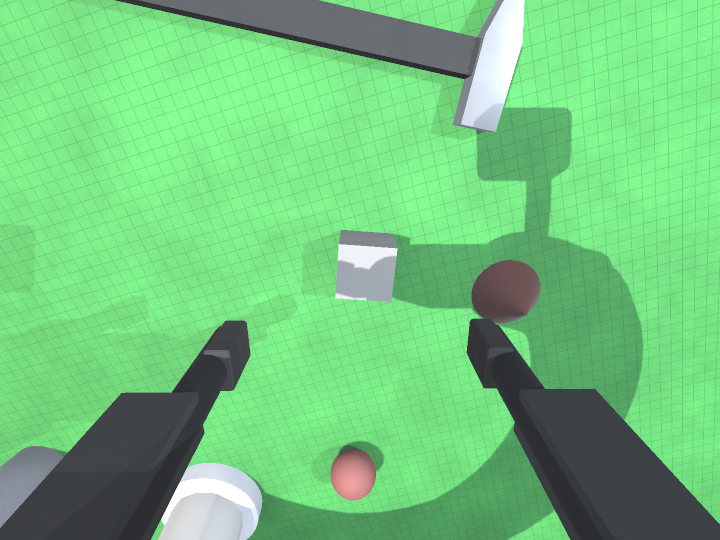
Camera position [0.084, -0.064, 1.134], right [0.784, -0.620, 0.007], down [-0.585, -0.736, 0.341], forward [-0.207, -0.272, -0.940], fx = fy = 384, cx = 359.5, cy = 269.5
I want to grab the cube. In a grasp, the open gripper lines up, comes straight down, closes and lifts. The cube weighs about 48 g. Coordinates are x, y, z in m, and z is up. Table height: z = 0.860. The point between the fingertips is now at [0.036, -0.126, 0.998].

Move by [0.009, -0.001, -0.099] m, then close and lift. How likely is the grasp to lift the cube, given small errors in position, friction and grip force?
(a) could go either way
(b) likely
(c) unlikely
a

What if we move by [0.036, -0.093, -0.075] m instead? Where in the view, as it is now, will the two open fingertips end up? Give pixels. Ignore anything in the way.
[425, 347] and [564, 346]

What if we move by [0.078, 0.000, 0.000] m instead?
[406, 219] and [650, 217]

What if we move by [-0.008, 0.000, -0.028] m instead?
[252, 317] and [438, 316]

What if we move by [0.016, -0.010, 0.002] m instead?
[294, 337] and [516, 336]
